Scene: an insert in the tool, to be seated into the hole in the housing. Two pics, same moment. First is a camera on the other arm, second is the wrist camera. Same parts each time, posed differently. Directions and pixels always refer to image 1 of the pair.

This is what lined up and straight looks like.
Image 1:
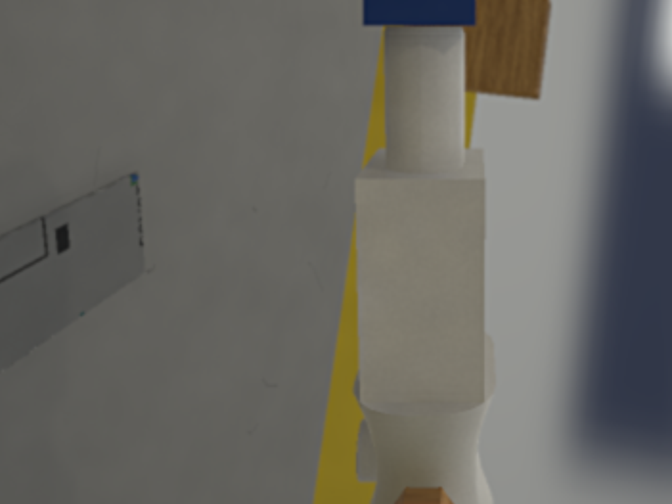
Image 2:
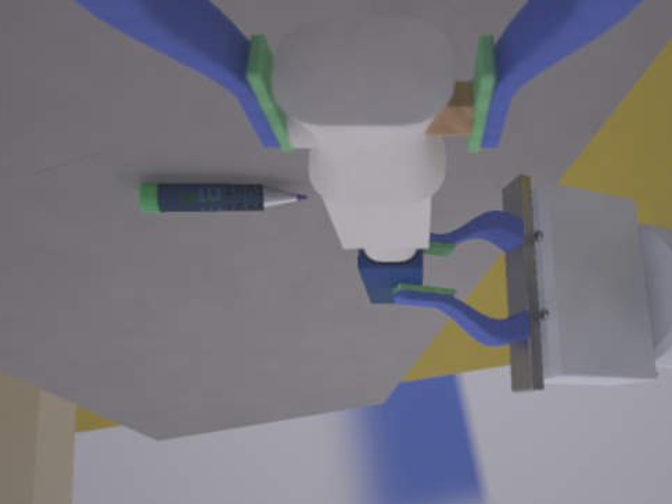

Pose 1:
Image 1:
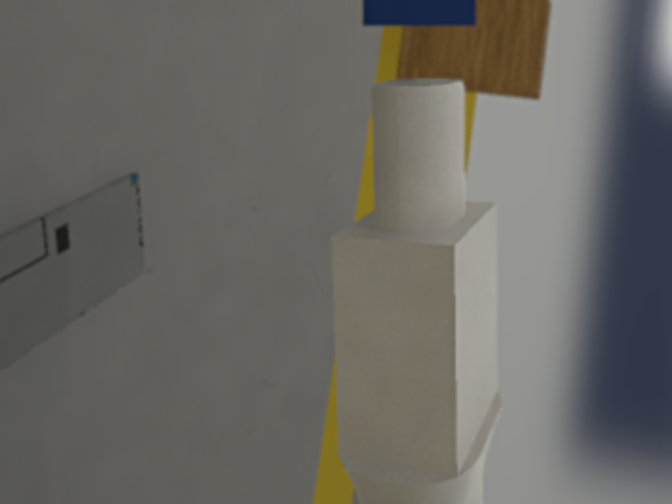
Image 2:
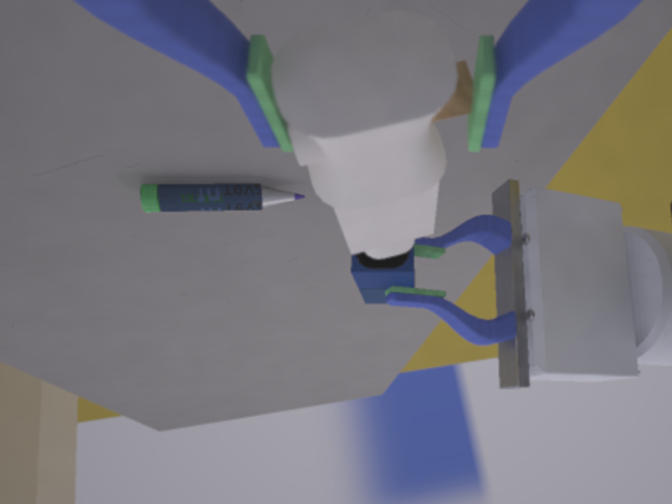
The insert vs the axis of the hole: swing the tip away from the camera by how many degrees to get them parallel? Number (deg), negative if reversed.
-1
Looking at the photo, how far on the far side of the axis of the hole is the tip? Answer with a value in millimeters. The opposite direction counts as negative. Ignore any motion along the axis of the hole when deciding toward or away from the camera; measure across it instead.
-2.6
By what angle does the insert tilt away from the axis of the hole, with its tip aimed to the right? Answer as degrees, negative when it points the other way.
0
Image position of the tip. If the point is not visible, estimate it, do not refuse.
[418, 82]
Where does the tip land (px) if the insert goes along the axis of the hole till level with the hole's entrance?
[418, 25]
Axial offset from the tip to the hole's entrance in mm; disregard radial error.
8.8 mm

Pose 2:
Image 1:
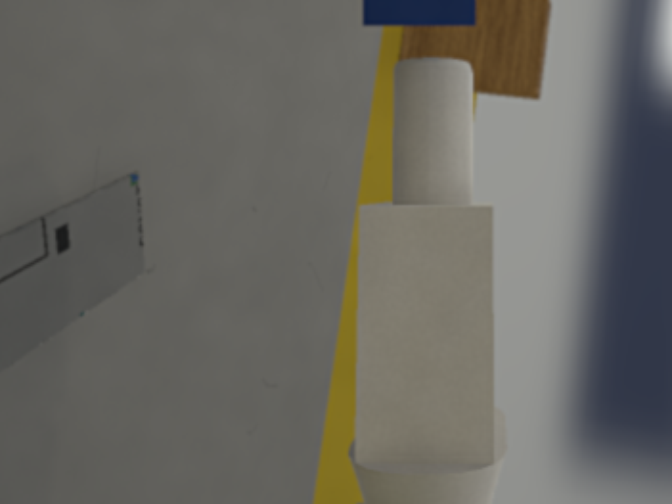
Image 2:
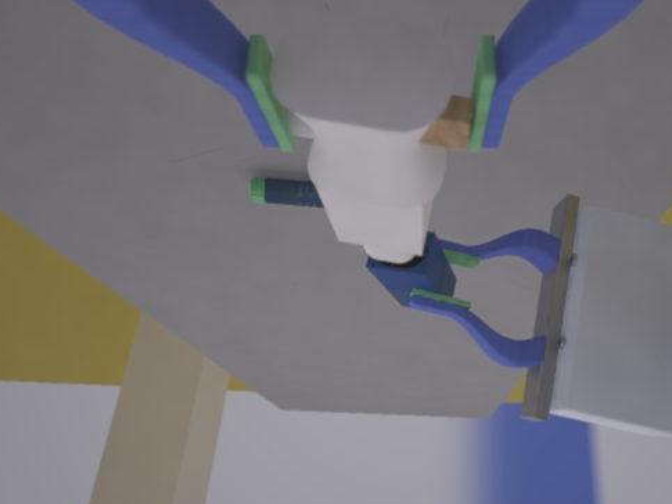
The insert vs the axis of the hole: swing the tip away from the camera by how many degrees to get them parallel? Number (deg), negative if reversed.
-13
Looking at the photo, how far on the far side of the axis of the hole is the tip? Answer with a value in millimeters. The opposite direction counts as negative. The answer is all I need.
1.1
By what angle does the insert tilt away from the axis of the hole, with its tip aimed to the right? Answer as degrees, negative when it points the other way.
1
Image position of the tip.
[434, 68]
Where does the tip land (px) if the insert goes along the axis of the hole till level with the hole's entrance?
[434, 26]
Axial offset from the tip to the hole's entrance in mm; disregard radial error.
6.8 mm

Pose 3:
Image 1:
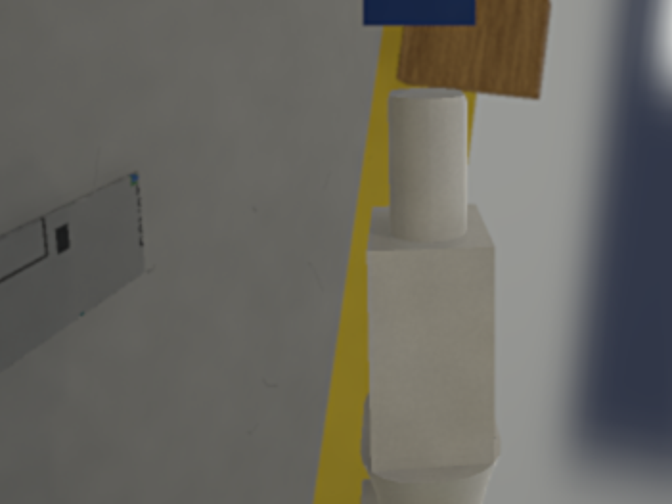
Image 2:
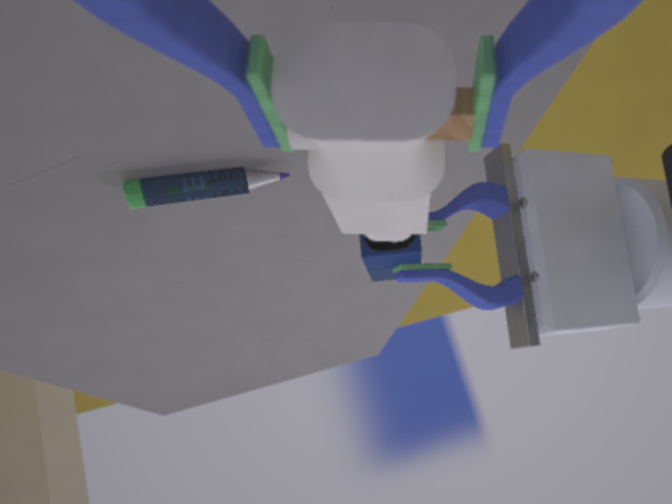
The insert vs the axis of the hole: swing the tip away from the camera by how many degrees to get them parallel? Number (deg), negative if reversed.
0
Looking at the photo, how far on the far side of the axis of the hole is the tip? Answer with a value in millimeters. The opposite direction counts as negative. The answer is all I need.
-0.1
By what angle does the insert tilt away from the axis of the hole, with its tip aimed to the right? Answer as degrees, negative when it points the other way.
0
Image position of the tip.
[426, 92]
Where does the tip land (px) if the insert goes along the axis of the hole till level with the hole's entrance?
[425, 26]
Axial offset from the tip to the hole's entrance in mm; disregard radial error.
10.8 mm

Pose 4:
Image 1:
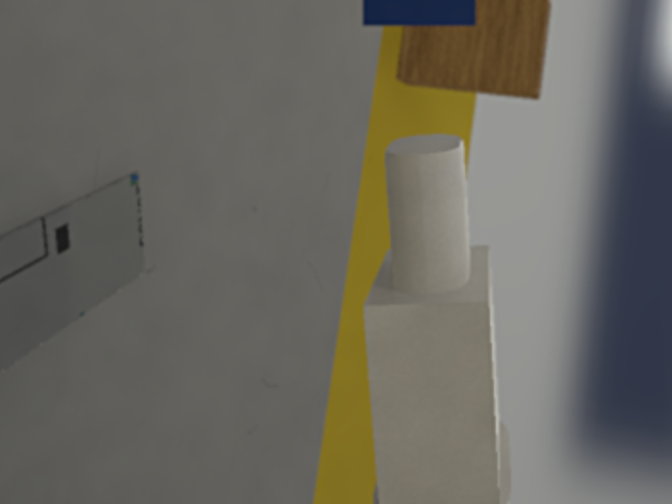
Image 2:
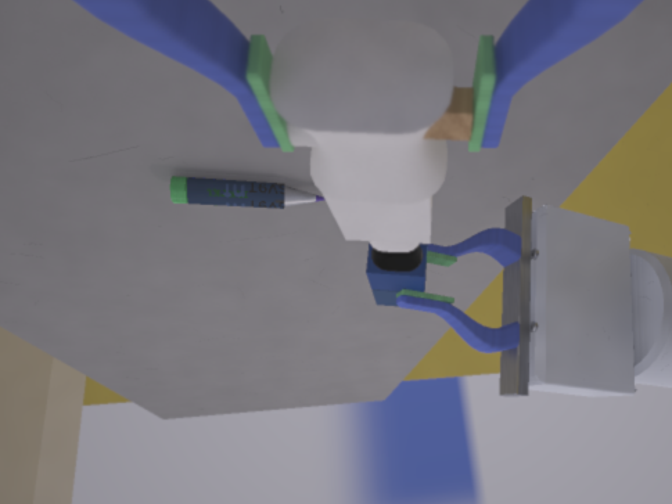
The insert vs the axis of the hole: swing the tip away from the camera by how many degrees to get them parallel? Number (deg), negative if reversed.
1
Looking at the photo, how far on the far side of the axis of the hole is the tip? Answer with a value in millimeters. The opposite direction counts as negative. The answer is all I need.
0.0
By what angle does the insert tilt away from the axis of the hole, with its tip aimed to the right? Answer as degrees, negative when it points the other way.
-3
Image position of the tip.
[424, 143]
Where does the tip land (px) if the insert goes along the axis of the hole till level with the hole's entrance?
[423, 26]
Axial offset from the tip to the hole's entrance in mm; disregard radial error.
19.1 mm
